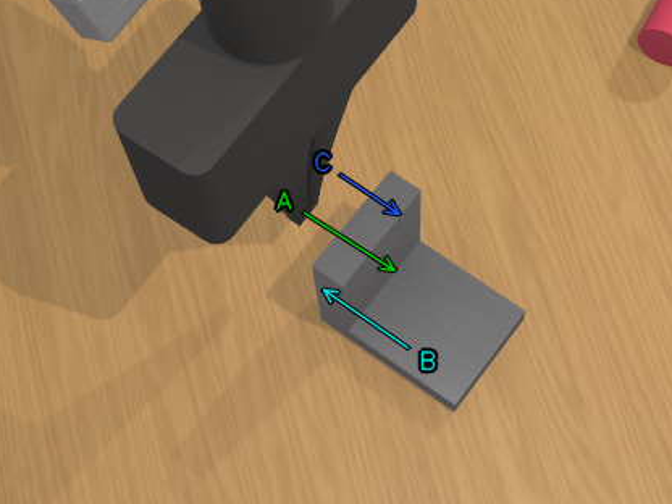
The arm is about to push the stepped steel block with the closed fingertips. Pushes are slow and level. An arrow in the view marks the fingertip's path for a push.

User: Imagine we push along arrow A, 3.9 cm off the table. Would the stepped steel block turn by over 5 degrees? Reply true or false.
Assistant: false
